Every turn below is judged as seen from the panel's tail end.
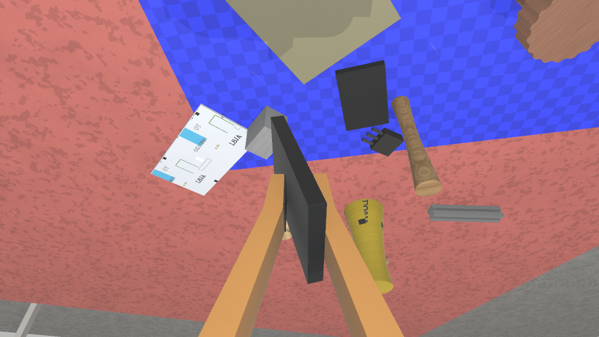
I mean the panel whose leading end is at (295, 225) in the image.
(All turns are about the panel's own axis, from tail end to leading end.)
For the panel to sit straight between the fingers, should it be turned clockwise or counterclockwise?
clockwise
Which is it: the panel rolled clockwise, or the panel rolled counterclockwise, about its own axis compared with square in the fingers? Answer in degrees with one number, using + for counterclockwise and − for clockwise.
14
